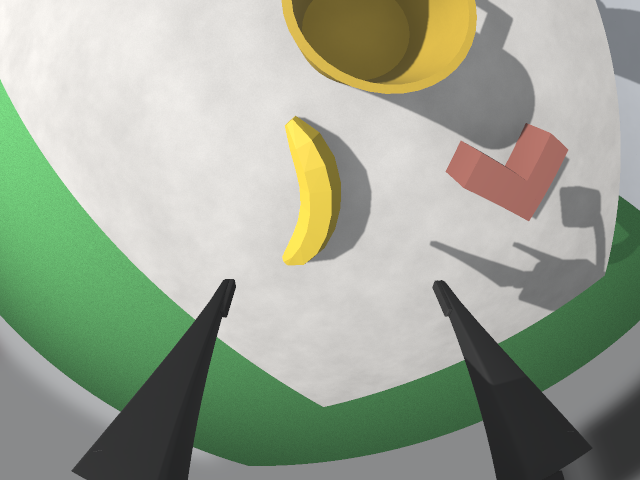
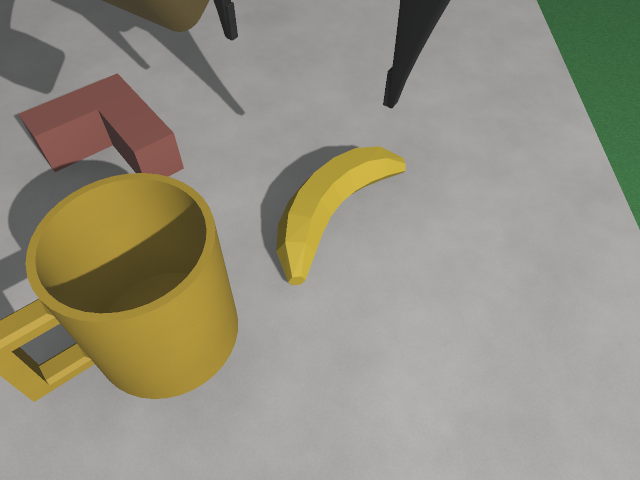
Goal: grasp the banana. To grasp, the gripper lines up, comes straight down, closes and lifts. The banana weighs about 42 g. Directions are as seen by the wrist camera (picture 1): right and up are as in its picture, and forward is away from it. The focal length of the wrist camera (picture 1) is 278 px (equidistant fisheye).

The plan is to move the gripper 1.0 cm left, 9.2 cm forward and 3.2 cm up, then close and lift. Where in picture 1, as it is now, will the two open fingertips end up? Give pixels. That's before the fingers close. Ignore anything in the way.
(260, 219) and (372, 221)

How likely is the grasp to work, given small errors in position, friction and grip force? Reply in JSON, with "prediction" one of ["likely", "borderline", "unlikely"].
{"prediction": "likely"}

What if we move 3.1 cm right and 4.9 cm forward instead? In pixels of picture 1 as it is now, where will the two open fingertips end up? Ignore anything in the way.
(313, 270) and (447, 269)

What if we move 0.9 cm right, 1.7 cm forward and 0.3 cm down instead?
(266, 284) and (436, 284)
